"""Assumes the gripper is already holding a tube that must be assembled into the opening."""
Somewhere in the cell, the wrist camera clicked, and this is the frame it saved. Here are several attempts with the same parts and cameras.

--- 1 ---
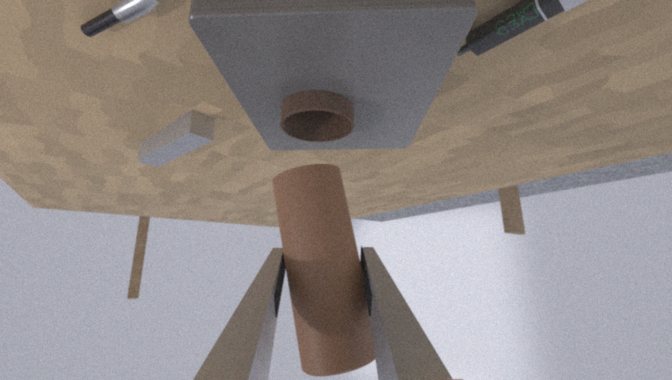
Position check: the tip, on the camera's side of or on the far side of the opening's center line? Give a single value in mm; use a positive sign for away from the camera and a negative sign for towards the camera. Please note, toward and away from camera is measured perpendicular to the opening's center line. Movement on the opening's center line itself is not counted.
4.3

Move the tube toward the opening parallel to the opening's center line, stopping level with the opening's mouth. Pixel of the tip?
(307, 130)

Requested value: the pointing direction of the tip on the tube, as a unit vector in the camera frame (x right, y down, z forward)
[-0.20, -0.95, 0.24]

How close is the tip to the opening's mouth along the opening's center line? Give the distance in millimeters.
28.5 mm

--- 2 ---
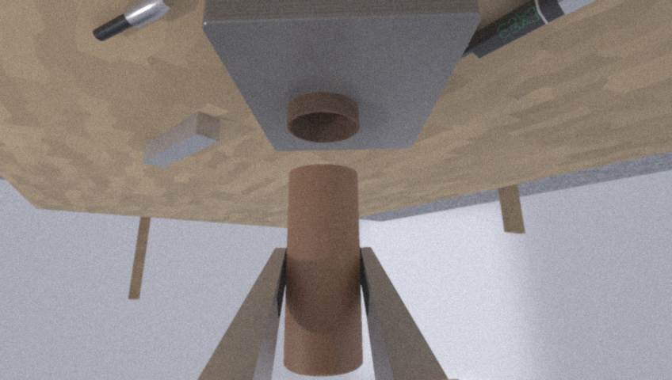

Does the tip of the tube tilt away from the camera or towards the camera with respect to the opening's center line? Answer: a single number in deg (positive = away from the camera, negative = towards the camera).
0

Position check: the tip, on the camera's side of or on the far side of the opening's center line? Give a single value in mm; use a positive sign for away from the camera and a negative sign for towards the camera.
0.0

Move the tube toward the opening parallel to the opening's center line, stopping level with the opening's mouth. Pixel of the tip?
(323, 128)

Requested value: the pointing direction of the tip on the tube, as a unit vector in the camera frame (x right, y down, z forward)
[-0.01, -0.97, 0.25]

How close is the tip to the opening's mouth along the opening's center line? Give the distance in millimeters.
28.9 mm

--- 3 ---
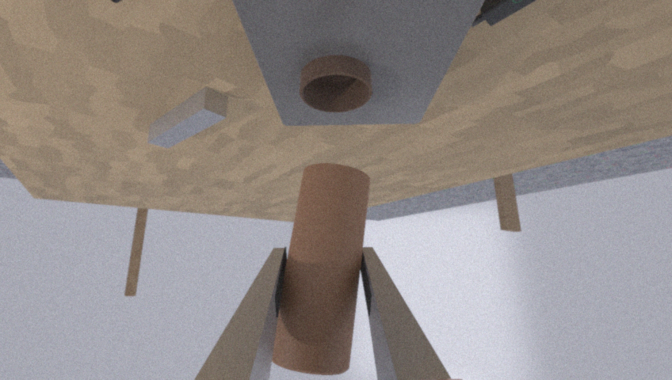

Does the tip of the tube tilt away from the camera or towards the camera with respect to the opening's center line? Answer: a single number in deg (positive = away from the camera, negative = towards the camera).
3

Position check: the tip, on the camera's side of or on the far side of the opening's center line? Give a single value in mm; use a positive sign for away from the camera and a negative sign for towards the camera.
6.6

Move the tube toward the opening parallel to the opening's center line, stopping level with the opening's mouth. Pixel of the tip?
(335, 101)

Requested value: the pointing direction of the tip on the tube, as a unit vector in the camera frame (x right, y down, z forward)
[0.14, -0.94, 0.30]

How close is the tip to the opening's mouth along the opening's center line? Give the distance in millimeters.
48.7 mm

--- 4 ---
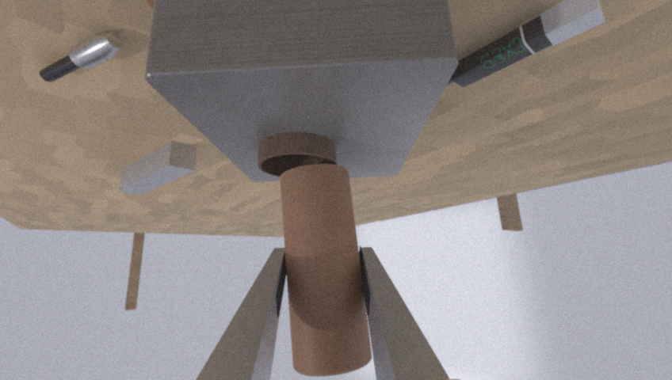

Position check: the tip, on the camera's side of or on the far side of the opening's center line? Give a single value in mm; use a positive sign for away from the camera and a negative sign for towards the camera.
6.1

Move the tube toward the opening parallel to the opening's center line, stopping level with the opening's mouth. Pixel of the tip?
(314, 170)

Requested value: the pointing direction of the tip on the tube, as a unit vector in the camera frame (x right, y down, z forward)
[-0.11, -0.96, 0.24]

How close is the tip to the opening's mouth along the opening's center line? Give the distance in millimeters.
3.0 mm
